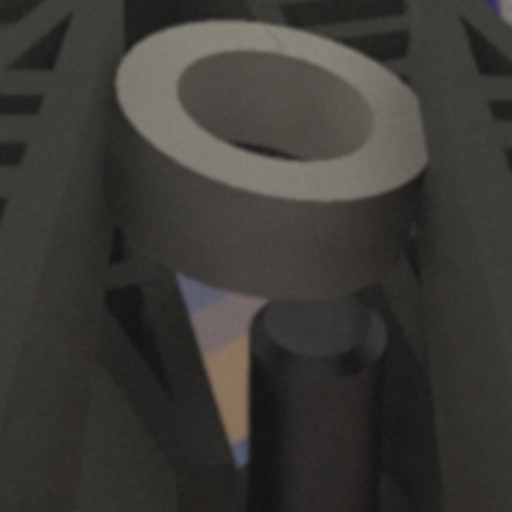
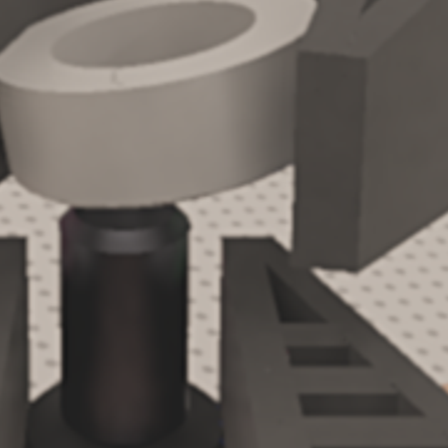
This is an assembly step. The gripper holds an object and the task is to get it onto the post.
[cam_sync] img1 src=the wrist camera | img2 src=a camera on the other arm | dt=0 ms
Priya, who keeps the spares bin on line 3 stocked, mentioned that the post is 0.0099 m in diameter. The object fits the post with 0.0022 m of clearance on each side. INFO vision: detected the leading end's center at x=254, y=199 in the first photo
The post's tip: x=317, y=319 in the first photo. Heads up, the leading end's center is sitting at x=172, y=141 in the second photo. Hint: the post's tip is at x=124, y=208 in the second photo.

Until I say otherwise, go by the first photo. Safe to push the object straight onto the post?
No. Swing the object's rear end 10 degrees left, pivoting on its leading end. Shift the object 4.6 mm right and 3.6 mm toward the camera. Then push it straight on.
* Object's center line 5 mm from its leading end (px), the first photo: x=268, y=138
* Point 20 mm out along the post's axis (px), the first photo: x=323, y=69
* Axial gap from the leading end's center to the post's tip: 7.4 mm
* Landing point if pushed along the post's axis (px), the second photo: x=171, y=237
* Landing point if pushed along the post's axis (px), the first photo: x=253, y=286
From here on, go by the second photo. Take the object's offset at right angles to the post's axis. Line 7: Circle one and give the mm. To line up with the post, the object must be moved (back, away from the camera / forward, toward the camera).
Back, away from the camera, 4.8 mm
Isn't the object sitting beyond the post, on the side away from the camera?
No
